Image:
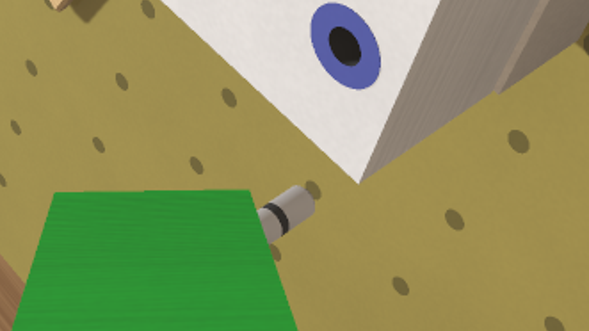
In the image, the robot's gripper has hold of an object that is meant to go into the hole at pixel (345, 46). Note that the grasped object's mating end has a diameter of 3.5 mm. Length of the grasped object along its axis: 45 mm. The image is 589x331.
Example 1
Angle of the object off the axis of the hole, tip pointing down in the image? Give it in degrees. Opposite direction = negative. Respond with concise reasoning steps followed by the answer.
Tip at (306,198)
10 mm back along its center line: (235,246)
If it were straight, that would be at (235,245)
The difference has a component of 0.5 px down in the image
At about 10.17 px/mm, that's 0.5 / 10.17 = 0.0 mm
Its tail end leans asin(0.0 / 10) = 0° that way
Final answer: 0
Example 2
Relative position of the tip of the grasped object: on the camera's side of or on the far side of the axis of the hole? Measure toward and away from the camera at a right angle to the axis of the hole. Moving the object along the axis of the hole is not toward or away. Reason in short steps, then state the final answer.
Tip at (306,198), hole at (345,46)
Gap along the axis ≈ 4.6 mm
Pushed straight in, it lands at (337,177)
Its miss has a component of 77.1 px away from the camera
Scale that way ≈ 6.22 px/mm
Offset = 77.1 / 6.22 = 12.4 mm
Final answer: far side
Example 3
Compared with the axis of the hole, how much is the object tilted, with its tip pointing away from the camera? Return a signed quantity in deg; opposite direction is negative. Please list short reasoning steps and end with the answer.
If it were straight, the object would be seen about 56° from end-on
It's seen about 57° from end-on
Its tail end leans 57 - 56 = 1° away from the camera, so its tip points towards the camera
Final answer: -1
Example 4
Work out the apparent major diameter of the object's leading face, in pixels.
24 px
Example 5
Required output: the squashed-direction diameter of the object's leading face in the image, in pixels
13 px
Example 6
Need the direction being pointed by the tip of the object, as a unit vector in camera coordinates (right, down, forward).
[0.74, -0.51, 0.43]
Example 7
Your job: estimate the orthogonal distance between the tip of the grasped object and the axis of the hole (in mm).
16.2 mm
